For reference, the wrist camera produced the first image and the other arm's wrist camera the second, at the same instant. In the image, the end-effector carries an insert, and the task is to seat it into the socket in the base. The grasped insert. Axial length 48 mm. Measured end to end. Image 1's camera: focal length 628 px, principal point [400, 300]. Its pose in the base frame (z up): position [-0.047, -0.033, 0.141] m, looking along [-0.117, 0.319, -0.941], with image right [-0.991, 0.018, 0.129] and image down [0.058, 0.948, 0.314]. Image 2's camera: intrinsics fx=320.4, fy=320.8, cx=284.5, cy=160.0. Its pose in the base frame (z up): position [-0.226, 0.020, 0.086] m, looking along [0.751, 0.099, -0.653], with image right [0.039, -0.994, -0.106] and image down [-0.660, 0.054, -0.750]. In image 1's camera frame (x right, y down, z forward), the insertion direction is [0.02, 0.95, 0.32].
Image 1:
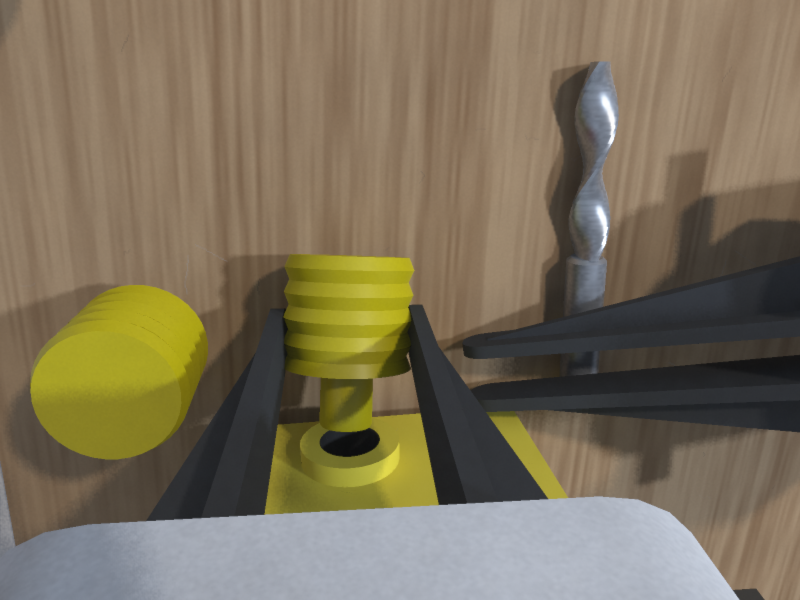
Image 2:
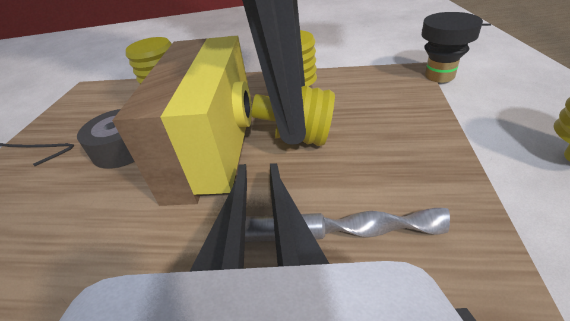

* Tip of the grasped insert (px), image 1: [345, 424]
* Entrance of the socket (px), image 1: [349, 440]
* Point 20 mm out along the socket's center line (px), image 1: [346, 376]
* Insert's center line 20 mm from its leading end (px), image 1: [347, 355]
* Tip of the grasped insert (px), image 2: [253, 105]
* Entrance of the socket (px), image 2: [246, 104]
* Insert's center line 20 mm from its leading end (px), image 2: [284, 111]
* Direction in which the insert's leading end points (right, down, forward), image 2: [-0.98, -0.18, 0.00]
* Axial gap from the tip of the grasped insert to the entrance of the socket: 4.0 mm
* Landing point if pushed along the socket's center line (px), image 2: [247, 106]
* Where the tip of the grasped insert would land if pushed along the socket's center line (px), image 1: [346, 436]

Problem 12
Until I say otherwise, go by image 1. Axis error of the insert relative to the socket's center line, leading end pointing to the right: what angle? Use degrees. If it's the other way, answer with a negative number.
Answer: -4

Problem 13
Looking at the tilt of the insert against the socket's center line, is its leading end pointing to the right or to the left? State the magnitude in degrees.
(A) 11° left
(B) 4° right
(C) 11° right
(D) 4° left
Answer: D

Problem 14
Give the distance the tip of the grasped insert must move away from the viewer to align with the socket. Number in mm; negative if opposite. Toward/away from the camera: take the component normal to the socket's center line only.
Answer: -1.9

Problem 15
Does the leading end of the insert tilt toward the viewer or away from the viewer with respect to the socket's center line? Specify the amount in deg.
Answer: 14° toward

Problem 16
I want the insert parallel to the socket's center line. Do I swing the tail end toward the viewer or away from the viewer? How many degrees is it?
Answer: 14° toward

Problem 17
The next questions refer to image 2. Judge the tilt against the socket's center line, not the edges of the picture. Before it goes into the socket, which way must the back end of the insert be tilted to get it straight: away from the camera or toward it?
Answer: The back end must be tilted 3° toward the camera.

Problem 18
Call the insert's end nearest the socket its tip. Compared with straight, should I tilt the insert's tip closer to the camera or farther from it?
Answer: Farther from the camera.

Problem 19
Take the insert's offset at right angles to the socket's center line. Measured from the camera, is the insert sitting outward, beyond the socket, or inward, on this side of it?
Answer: Outward

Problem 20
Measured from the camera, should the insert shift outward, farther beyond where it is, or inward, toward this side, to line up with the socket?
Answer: Inward
